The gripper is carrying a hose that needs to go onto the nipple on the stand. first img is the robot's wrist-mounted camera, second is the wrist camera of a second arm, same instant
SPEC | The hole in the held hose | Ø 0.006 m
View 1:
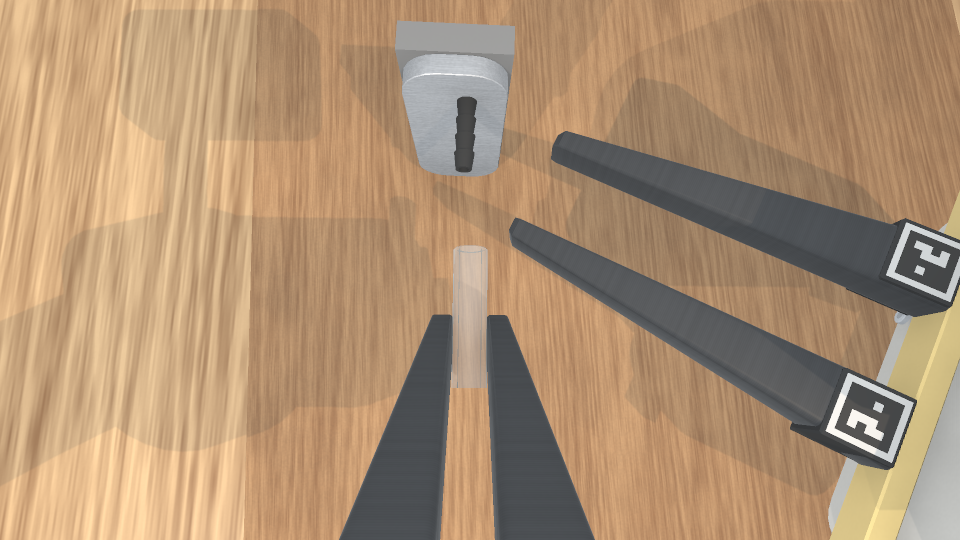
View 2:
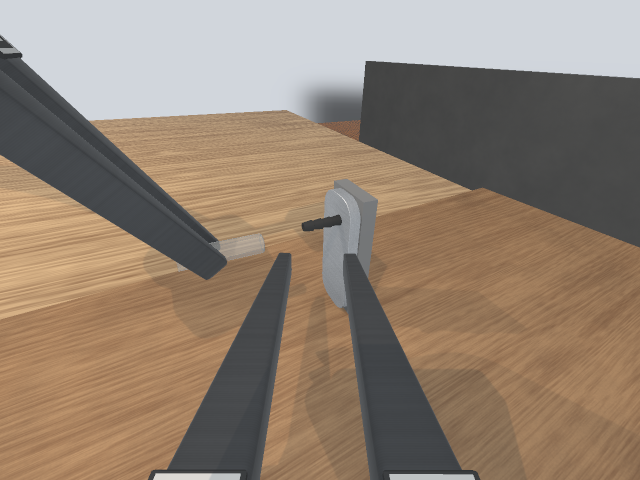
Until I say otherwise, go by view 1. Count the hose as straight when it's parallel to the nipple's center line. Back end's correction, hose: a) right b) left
b
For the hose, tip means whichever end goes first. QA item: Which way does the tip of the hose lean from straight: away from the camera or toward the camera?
The tip leans 2° away from the camera.
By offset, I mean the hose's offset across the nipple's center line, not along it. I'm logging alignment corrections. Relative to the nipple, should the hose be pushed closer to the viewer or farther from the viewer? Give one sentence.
It should be pushed closer to the viewer.
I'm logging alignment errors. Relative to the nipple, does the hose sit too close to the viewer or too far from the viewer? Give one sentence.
It sits too far from the viewer.
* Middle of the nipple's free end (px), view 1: (463, 169)
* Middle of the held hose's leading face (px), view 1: (470, 249)
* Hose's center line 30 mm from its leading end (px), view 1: (469, 362)
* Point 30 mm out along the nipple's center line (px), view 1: (458, 278)
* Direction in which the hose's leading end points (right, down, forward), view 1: [0.01, -0.98, 0.20]
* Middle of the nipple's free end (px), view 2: (303, 227)
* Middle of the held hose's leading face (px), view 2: (262, 242)
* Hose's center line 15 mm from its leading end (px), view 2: (229, 249)
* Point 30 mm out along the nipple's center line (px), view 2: (241, 239)
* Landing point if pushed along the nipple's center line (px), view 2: (305, 233)
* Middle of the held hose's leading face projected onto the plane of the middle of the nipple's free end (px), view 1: (473, 173)
